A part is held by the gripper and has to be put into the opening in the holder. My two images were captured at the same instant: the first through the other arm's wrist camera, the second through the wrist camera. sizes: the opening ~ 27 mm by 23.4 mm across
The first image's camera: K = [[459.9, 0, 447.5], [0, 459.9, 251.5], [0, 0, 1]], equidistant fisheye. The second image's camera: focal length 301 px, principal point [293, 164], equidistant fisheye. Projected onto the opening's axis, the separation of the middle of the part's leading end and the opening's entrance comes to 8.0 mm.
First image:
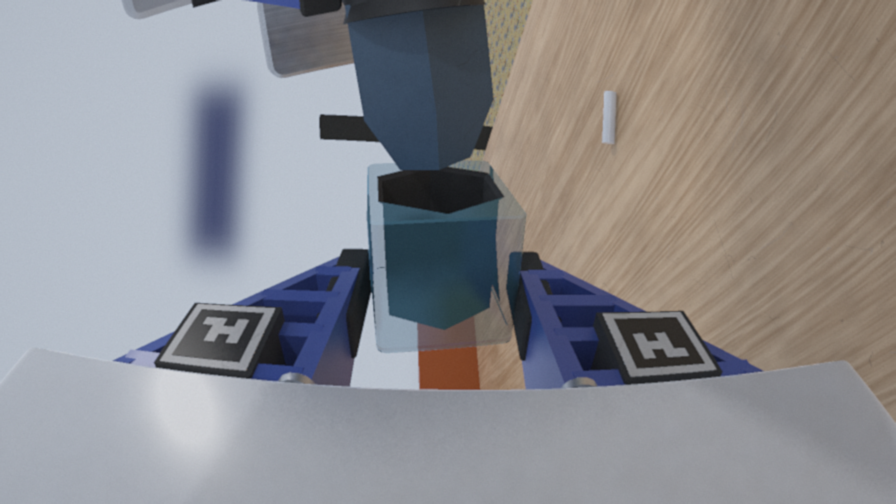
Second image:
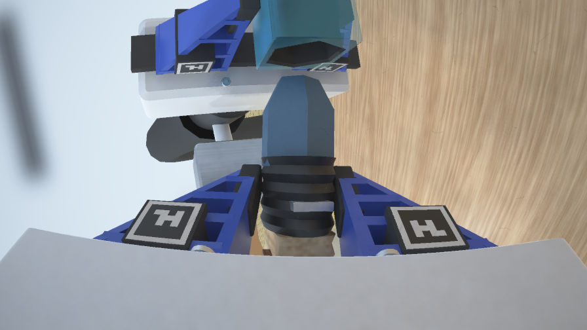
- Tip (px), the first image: [432, 157]
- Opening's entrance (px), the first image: [437, 185]
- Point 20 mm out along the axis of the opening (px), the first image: [439, 92]
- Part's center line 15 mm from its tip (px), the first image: [421, 82]
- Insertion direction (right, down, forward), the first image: [-0.02, 0.87, 0.49]
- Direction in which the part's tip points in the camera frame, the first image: [0.12, 0.86, 0.49]
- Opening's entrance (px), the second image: [305, 55]
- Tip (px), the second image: [297, 81]
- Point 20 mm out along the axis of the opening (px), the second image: [311, 110]
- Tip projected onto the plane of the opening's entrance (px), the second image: [295, 60]
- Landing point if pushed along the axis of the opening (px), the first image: [431, 195]
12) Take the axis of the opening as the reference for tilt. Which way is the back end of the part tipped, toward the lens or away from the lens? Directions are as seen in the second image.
Toward the lens
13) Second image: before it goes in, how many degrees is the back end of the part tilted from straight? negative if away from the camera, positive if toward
+4°
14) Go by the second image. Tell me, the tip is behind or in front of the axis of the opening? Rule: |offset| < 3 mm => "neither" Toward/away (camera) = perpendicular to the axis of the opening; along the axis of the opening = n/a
Behind
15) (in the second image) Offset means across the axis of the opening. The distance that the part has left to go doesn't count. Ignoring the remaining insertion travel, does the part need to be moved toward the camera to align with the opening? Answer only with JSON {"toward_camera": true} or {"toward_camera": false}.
{"toward_camera": true}
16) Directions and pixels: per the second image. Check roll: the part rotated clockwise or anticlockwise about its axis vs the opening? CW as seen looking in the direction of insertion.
Anticlockwise
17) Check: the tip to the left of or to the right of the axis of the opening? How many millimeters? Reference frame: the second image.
3.7 mm left
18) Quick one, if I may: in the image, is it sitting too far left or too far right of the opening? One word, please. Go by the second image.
left
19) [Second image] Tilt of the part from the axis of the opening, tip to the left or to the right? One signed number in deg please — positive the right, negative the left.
7
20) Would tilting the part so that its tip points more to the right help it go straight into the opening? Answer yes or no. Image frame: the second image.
no
